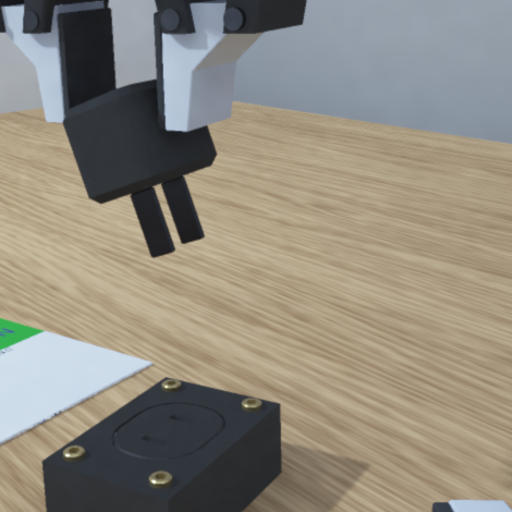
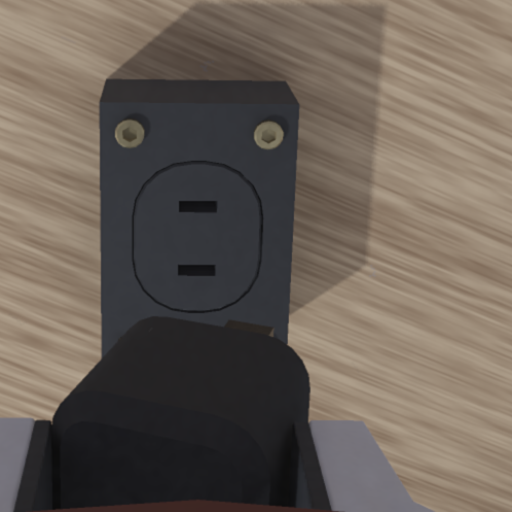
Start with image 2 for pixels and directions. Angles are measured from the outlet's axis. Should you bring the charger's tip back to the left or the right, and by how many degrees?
The left, 20.1°
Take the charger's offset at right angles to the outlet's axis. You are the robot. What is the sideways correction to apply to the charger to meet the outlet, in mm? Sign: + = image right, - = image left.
-6 mm
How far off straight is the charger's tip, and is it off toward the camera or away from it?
4.0°, away from the camera
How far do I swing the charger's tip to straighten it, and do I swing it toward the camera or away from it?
4.0°, toward the camera
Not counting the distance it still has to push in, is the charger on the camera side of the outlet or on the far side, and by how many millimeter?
On the far side, 1 mm.
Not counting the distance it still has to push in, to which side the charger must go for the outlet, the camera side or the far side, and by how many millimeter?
To the camera side, 1 mm.
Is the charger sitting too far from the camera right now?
Yes
